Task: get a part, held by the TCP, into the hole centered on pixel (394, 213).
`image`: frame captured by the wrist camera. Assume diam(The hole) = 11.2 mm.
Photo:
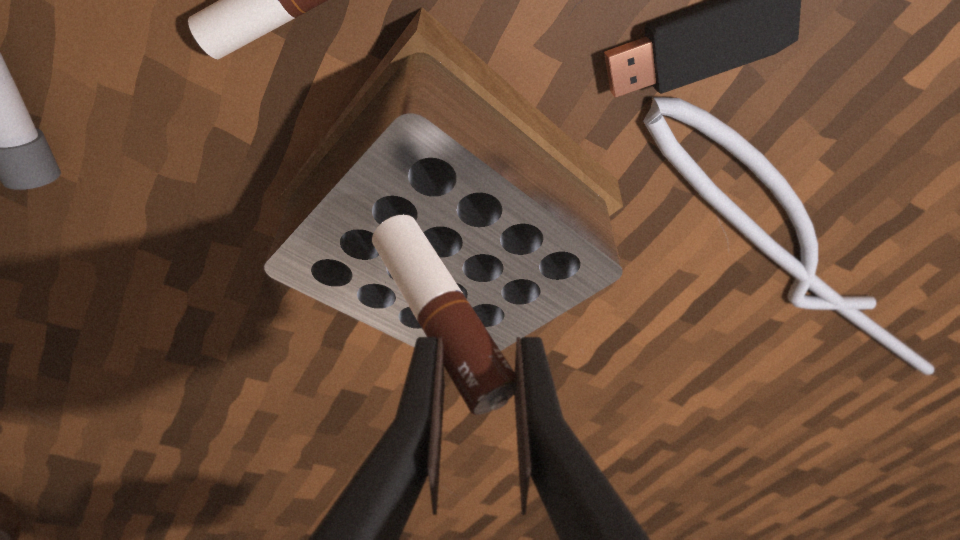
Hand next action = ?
Tilt the part's rear end 31° left, pivoting on its tip. Shift the part 7 mm to the far side. Then guide it straight in.
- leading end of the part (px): [393, 231]
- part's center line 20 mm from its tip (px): [435, 299]
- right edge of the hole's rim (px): [417, 217]
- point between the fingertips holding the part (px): [479, 361]
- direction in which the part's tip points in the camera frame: [-0.50, -0.72, 0.48]
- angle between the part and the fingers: 34°
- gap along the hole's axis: 14 mm
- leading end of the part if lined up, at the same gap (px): [388, 253]
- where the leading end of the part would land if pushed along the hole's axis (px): [399, 191]
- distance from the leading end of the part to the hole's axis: 7 mm
